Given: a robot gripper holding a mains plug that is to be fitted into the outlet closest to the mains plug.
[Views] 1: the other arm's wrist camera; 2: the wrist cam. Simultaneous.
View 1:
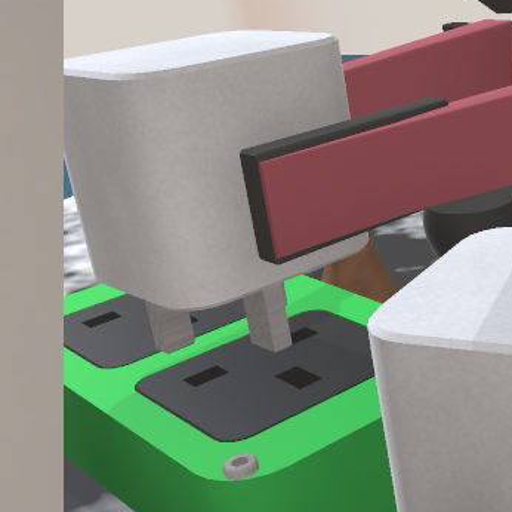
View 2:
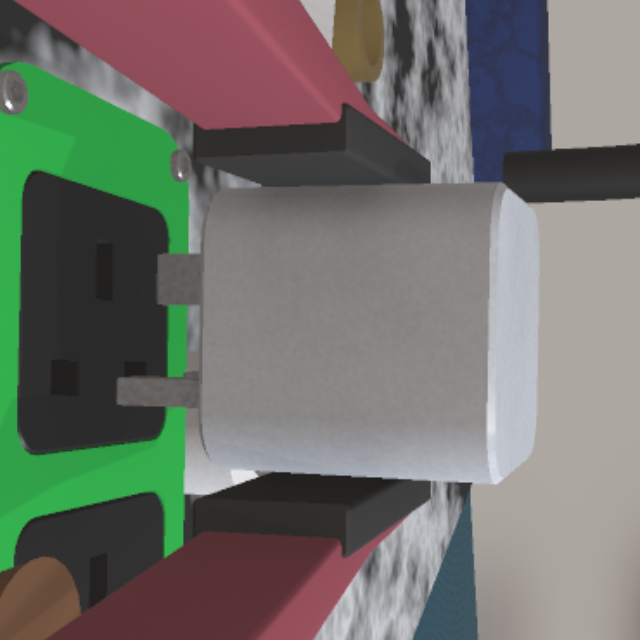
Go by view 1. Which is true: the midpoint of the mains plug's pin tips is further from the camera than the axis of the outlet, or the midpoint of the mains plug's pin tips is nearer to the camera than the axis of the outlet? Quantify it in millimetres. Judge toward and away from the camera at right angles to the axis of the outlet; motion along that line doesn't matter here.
Nearer, 0.6 mm
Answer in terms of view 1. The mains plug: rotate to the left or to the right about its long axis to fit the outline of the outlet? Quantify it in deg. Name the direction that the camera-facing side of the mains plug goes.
Left, 2.2°
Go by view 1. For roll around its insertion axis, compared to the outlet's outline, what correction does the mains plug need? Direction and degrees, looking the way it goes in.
Clockwise 2.2°
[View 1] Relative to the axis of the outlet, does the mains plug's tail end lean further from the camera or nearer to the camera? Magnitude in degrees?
Further, 1.3°
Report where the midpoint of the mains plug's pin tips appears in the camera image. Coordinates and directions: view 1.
(250, 337)
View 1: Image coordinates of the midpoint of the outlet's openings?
(277, 367)
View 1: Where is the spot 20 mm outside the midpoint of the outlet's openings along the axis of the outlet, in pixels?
(259, 277)
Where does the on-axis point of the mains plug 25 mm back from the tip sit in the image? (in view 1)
(226, 219)
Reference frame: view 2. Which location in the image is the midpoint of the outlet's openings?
(103, 317)
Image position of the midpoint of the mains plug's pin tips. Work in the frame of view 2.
(160, 326)
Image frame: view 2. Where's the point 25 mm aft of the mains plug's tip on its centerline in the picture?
(308, 329)
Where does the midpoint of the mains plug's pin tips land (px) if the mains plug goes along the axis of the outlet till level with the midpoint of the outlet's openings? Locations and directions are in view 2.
(115, 326)
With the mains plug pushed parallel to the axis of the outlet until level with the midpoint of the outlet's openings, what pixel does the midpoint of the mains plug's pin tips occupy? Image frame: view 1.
(258, 373)
